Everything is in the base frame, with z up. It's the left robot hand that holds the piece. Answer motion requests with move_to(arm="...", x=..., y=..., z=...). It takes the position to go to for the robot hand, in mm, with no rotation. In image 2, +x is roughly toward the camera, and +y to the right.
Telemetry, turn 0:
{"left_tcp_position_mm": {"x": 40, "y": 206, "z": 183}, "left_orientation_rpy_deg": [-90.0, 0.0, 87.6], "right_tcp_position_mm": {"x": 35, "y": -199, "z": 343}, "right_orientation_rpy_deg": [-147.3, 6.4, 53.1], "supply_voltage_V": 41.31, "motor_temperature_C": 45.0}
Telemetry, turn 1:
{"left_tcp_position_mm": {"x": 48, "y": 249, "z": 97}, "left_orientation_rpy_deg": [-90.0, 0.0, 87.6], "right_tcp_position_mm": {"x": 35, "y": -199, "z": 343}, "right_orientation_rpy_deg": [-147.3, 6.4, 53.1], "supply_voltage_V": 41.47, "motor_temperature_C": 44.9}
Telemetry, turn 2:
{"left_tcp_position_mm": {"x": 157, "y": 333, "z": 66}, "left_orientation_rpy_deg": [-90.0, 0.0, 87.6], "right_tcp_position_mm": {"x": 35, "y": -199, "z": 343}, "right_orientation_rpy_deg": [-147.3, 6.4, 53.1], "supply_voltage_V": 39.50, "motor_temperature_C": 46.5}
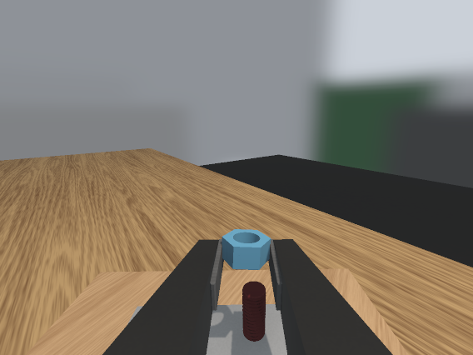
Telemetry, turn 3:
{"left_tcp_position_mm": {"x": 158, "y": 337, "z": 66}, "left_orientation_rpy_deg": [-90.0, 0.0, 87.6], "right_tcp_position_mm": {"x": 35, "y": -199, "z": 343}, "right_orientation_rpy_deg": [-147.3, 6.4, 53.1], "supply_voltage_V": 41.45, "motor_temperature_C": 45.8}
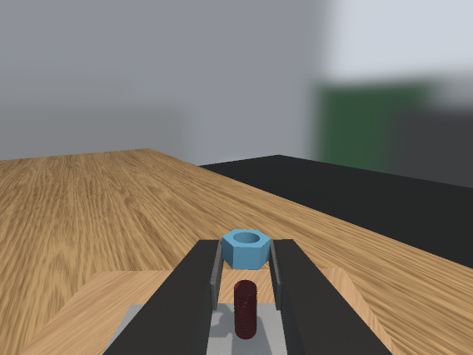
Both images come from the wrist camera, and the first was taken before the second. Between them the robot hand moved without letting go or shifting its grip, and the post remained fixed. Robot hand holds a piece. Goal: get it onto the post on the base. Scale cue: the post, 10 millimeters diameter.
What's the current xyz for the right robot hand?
{"x": 35, "y": -199, "z": 343}
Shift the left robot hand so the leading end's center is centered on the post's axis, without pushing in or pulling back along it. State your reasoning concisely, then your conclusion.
Now at {"x": 158, "y": 337, "z": 66}
Move by {"x": -4, "y": 0, "z": 0}
x: 158 - 4 = 154
y: 337 + 0 = 337
z: 66 + 0 = 66
Answer: move_to(arm="left", x=154, y=337, z=66)
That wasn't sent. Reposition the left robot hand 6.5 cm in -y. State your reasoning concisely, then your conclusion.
Now at {"x": 158, "y": 337, "z": 66}
Move by {"x": 0, "y": -65, "z": 0}
x: 158 + 0 = 158
y: 337 - 65 = 272
z: 66 + 0 = 66
Answer: move_to(arm="left", x=158, y=272, z=66)
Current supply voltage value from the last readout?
41.45 V
